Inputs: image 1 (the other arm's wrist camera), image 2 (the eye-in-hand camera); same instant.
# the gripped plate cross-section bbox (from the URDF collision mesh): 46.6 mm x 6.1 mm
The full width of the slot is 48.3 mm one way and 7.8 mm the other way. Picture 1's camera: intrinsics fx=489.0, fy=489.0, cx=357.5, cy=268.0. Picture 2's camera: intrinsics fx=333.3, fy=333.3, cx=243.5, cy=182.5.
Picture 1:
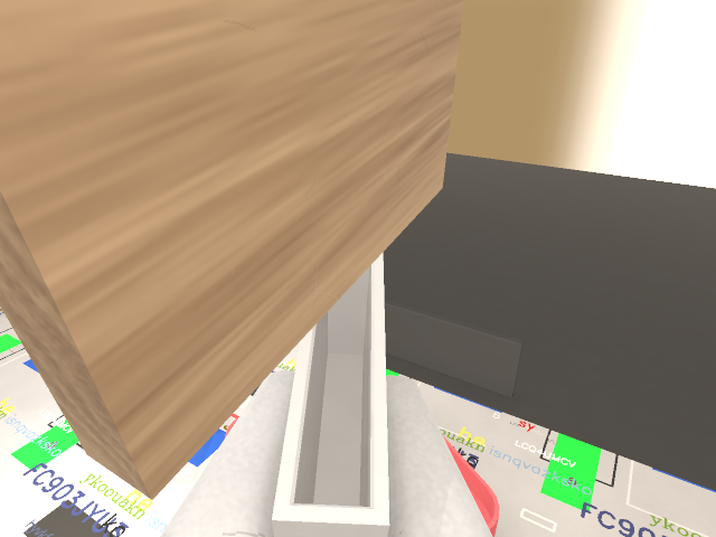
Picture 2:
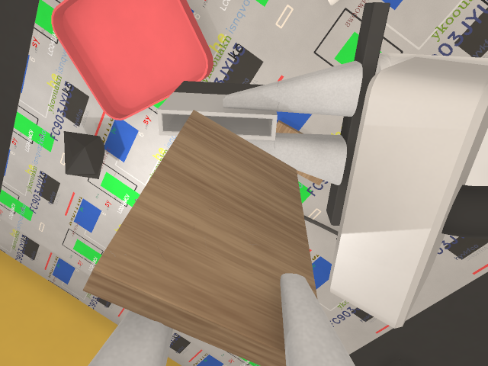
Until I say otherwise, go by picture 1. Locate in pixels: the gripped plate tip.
x=321, y=280
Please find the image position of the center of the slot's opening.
x=343, y=330
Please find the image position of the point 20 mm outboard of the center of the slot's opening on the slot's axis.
x=347, y=208
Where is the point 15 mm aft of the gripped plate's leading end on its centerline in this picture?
x=312, y=129
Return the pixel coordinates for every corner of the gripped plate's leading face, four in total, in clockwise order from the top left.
x=87, y=456, x=398, y=178, x=442, y=189, x=153, y=502
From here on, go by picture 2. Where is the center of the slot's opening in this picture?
x=217, y=125
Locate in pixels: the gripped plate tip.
x=242, y=146
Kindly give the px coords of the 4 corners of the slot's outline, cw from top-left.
x=161, y=113, x=272, y=119, x=271, y=136, x=163, y=131
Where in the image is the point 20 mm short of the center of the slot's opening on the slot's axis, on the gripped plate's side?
x=212, y=141
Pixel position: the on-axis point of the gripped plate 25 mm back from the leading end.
x=238, y=177
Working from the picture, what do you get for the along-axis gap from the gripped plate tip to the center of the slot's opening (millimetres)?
19.2 mm
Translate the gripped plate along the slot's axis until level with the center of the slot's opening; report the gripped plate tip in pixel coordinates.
x=243, y=130
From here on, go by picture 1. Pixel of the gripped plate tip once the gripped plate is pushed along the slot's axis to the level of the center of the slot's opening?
x=322, y=400
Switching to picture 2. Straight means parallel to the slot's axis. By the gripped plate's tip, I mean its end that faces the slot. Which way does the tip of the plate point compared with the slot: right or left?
Right
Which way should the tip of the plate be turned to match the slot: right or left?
Left
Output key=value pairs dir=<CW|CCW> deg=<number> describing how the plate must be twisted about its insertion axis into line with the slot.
dir=CCW deg=28
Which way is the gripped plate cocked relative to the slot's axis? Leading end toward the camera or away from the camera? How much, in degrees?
Toward, 3°
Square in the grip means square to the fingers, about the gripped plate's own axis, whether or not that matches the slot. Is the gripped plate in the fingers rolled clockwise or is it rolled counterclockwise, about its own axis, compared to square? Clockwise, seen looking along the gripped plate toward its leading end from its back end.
Clockwise
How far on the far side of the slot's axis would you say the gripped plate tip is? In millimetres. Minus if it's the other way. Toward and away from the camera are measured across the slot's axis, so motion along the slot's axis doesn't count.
0.5
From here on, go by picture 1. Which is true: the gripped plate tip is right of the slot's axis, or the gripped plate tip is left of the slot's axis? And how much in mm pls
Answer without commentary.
Left, 2.6 mm
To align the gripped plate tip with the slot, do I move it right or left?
Right
